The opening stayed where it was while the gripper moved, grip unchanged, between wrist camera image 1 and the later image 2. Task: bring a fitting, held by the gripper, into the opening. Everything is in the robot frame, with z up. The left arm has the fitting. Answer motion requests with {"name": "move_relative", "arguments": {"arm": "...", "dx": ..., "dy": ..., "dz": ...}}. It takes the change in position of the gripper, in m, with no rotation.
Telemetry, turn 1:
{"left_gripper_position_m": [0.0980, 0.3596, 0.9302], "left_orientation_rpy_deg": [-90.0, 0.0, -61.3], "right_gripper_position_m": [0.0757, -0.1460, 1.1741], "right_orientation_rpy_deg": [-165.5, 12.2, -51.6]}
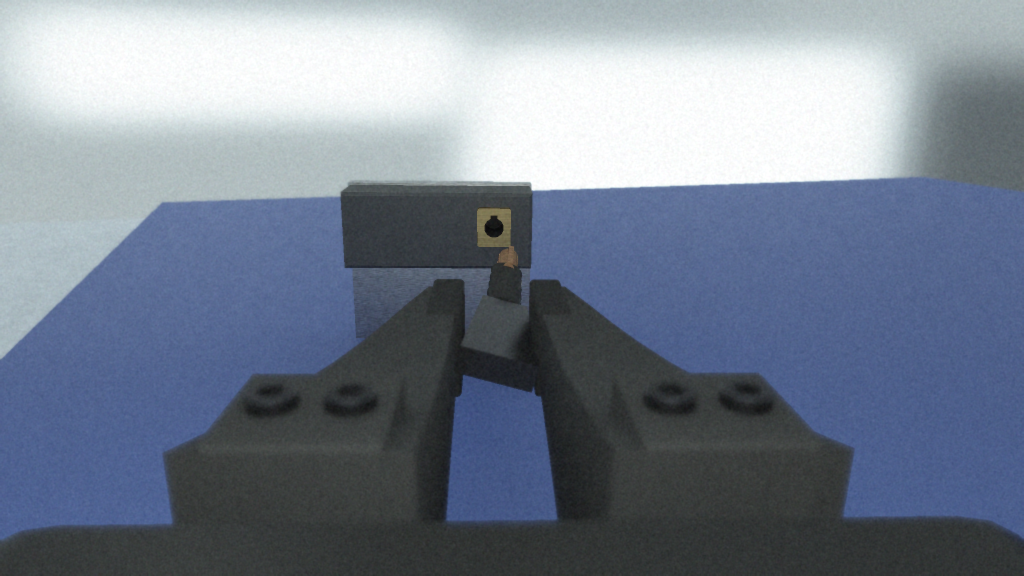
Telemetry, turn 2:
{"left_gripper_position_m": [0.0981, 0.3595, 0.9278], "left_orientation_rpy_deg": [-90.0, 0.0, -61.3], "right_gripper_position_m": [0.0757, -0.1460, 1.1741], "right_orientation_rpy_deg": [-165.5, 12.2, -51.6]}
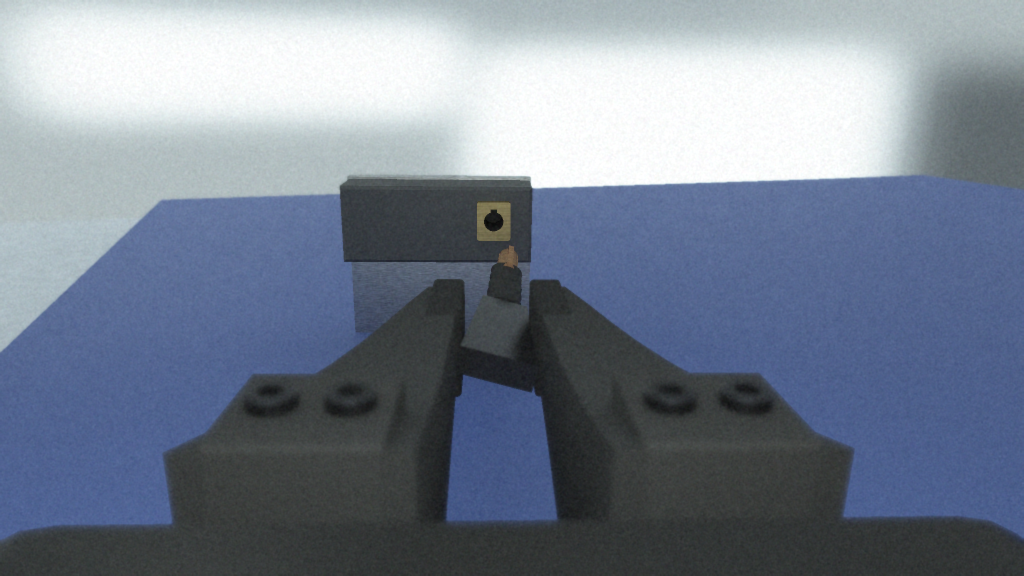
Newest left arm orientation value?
[-90.0, 0.0, -61.3]
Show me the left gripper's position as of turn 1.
[0.0980, 0.3596, 0.9302]
